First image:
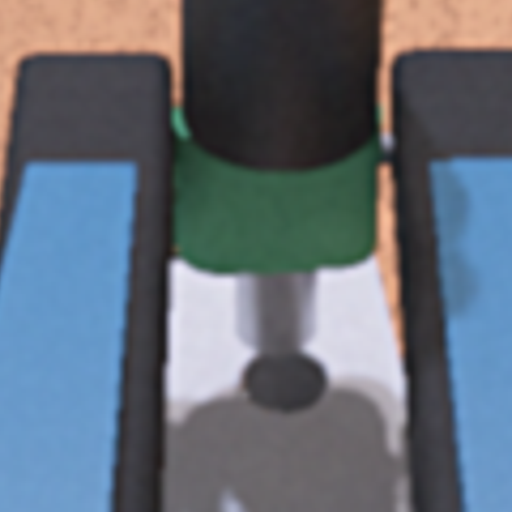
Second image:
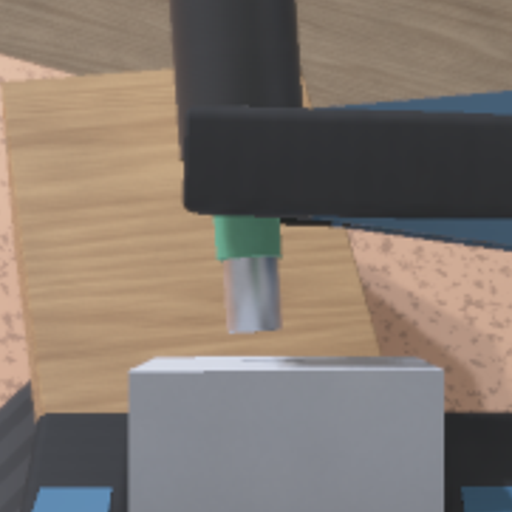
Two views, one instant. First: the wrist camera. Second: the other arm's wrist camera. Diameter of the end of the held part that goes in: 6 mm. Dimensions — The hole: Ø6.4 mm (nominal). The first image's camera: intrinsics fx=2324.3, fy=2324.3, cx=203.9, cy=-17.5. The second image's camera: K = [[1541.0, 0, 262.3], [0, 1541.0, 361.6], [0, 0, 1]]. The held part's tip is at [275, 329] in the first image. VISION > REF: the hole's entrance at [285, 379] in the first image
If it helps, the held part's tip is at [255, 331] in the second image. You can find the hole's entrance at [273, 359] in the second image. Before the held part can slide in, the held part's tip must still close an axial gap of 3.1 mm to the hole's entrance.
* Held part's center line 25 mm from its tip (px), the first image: [281, 38]
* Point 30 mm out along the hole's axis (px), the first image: [285, 47]
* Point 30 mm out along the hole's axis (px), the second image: [272, 80]
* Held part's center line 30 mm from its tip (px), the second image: [236, 52]
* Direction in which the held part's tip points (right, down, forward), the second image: [0.07, 1.00, 0.02]
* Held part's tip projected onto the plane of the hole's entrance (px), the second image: [255, 360]
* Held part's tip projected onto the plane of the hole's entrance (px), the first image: [275, 360]
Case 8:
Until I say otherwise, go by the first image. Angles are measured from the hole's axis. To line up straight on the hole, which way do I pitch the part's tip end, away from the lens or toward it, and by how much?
Away from the lens, 4°
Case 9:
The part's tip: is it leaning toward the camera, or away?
toward
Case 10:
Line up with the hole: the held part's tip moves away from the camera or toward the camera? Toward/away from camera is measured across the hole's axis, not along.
Toward
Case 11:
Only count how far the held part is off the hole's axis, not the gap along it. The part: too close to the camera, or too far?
Too far
